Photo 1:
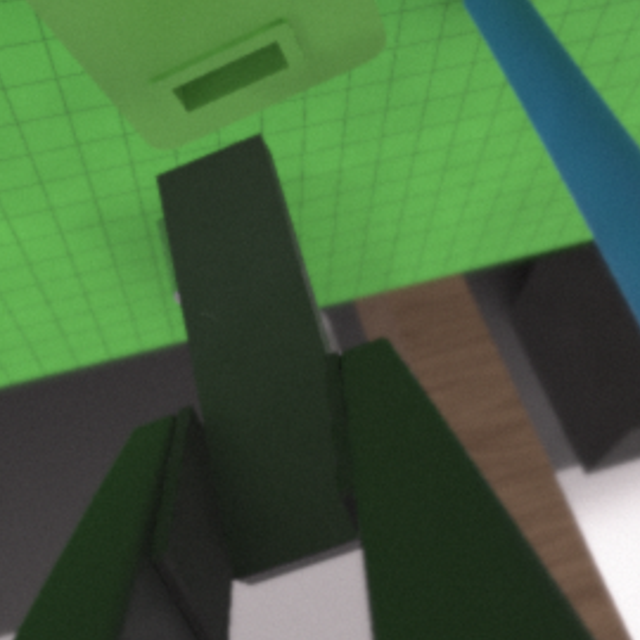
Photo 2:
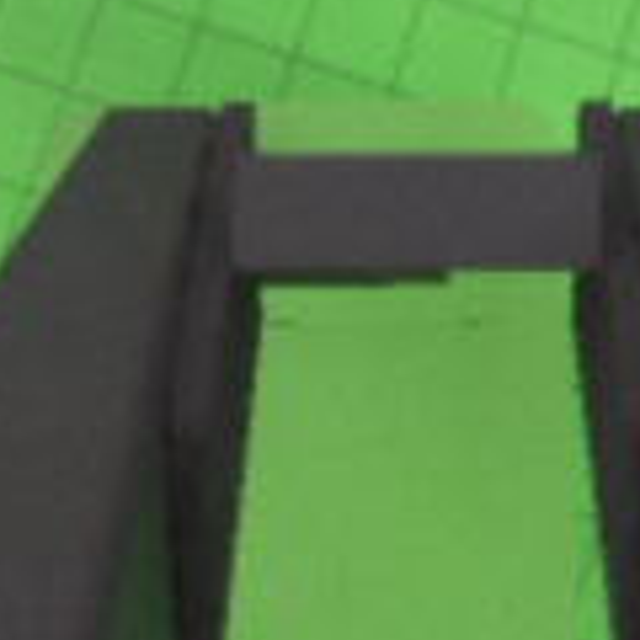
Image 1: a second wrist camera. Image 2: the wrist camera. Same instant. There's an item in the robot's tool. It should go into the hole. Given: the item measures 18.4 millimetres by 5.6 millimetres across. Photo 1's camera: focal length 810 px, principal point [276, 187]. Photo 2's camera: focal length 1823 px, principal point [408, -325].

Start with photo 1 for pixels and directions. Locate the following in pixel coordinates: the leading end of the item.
[213, 162]
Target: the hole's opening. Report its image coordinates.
[231, 77]
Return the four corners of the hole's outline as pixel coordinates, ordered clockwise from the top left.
[171, 89], [277, 40], [290, 66], [188, 113]
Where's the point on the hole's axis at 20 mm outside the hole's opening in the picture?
[260, 166]
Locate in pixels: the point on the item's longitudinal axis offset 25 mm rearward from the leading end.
[246, 294]
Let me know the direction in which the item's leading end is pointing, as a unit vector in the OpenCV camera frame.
[-0.24, -0.78, 0.57]
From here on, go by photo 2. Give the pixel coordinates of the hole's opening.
[340, 245]
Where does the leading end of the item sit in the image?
[415, 236]
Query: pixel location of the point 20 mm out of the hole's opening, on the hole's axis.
[323, 239]
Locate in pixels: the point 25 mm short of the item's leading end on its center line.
[416, 229]
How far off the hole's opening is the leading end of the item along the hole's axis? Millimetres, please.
15.2 mm
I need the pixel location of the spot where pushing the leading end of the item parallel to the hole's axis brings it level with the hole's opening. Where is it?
[420, 241]
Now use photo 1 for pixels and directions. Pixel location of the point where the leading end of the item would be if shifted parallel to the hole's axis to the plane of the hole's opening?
[194, 96]
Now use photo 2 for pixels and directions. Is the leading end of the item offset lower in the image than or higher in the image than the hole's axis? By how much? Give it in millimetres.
0.3 mm higher
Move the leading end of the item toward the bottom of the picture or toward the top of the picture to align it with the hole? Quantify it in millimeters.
0.3 mm down
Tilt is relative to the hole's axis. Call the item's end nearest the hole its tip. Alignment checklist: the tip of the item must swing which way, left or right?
right
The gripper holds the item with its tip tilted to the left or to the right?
The tip is tilted to the left.
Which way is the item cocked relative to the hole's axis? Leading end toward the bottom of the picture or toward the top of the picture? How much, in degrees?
1 degree up
